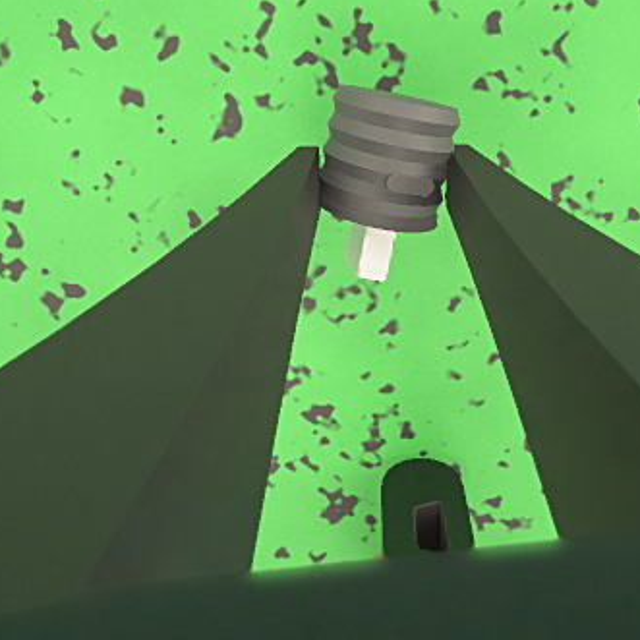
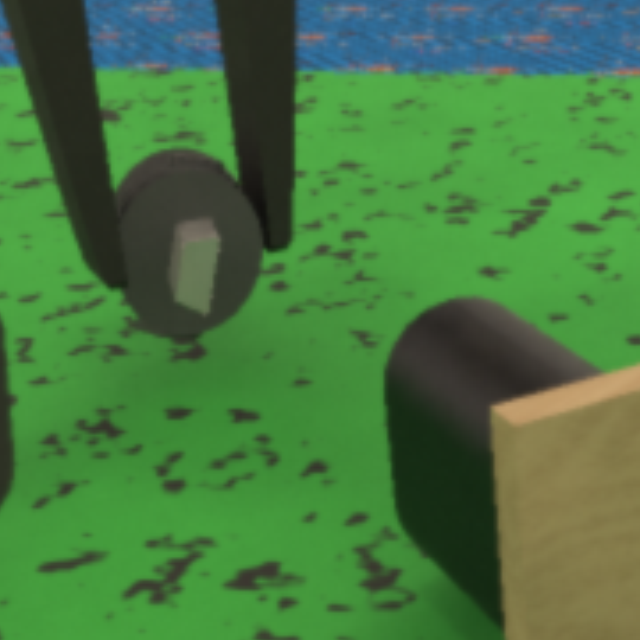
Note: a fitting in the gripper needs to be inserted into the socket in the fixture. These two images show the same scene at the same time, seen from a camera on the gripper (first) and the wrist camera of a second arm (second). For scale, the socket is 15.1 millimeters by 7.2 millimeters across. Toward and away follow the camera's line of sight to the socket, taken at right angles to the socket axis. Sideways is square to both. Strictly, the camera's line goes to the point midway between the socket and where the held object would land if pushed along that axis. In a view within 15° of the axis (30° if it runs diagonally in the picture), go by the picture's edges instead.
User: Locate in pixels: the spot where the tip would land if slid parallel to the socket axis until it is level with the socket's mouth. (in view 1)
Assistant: (369, 529)
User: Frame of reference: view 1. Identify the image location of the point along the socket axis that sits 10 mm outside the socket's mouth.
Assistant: (430, 493)
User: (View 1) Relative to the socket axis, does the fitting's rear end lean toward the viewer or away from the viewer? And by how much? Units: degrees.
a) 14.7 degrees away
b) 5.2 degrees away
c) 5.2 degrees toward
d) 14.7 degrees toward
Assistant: b
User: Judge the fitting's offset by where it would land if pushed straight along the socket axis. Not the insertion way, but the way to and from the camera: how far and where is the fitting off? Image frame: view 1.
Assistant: 0.9 mm too close to the camera
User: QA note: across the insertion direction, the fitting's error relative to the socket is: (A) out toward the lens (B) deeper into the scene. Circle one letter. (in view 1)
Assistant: A
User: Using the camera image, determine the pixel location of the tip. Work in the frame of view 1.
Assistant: (363, 268)
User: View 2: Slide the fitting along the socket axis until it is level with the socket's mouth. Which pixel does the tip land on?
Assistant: (364, 427)
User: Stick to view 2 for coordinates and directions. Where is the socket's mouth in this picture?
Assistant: (465, 400)
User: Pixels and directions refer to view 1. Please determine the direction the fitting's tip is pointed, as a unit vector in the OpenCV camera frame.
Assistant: [-0.20, 0.96, 0.18]
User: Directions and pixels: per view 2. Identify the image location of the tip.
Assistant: (196, 274)
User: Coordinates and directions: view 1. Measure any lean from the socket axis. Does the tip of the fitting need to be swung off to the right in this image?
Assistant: Yes.
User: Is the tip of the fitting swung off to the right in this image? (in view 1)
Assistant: No.
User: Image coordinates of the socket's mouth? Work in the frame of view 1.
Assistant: (430, 526)
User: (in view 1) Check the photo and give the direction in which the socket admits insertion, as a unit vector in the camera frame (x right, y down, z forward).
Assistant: [0.01, 0.96, 0.27]
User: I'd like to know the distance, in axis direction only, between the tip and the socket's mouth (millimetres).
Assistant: 69.9 mm
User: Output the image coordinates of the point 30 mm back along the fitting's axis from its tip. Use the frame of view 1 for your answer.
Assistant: (391, 132)
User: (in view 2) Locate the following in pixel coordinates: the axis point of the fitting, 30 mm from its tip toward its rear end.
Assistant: (180, 232)
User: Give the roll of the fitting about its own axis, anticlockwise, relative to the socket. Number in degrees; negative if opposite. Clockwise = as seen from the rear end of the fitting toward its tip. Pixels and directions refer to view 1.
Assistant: 16.9
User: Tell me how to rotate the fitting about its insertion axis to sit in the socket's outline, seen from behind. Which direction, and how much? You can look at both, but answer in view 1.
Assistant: Clockwise, 16.9 degrees
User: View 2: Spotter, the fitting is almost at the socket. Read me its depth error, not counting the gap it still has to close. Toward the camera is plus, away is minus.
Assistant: +9.8 mm
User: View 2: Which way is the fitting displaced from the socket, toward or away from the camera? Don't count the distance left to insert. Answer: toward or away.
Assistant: toward
